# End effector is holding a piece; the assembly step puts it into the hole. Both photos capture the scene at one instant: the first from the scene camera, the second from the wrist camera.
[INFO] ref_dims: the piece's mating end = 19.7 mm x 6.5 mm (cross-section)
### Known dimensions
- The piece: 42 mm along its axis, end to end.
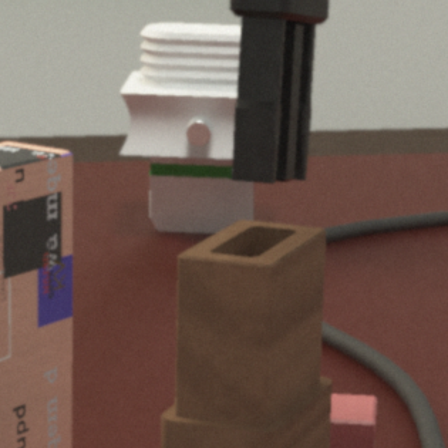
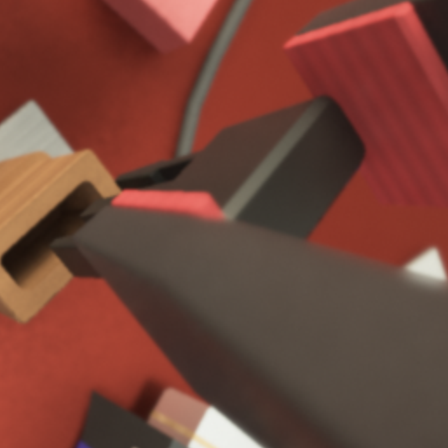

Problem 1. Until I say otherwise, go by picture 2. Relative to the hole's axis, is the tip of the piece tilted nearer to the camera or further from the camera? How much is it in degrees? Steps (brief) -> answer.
If it were straight, the piece would be seen about 24° from end-on
It's seen about 30° from end-on
Its rear end leans 30 - 24 = 6° further from the camera, so its tip points nearer to the camera
=> 6 deg nearer
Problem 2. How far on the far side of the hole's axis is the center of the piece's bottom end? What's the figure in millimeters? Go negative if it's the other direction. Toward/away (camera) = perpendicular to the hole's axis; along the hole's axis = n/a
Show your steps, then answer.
Picture 2: tip at [98, 224], hole at [57, 234]
Picture 1: tip at [269, 180], hole at [254, 241]
Let g be the gap along the axis, d the offset away from picture 2's camera, and s the offset downward in picture 2
s ≈ -2.1 mm
In picture 2 it looks 6.3 mm out along the axis: 0.35 g + 0.93 d + 0.02 s = 6.3
In picture 1 it looks 9.4 mm out along the axis: 0.97 g + 0.1 d - 0.2 s = 9.4
Solving: g = 8.9 mm, d = 3.5 mm
=> 3.5
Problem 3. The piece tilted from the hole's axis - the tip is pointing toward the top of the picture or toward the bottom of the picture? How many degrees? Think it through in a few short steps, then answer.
Tip at [98, 224]
30 mm back along its center line: [225, 200]
If it were straight, that would be at [205, 227]
The difference has a component of 28.7 px toward the top of the picture
At about 8.57 px/mm, that's 28.7 / 8.57 = 3.3 mm
Its rear end leans asin(3.3 / 30) = 6° that way, so its tip points toward the bottom of the picture
=> 6 deg down
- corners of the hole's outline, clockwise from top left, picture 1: [206, 252], [252, 225], [299, 230], [256, 258]
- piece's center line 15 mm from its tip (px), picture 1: [275, 82]
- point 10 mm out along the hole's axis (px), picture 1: [256, 177]
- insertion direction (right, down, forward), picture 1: [-0.04, 0.95, 0.31]
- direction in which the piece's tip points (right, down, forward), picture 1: [-0.07, 0.98, 0.17]
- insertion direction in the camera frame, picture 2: [-0.41, 0.01, 0.91]
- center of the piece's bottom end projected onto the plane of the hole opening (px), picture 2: [76, 223]
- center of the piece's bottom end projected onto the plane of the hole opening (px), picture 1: [267, 236]
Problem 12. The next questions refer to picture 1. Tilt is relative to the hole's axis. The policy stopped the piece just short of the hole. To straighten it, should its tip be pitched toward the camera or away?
Its tip should be pitched away from the camera.
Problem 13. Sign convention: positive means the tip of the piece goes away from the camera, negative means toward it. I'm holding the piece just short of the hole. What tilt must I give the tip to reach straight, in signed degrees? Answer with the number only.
8
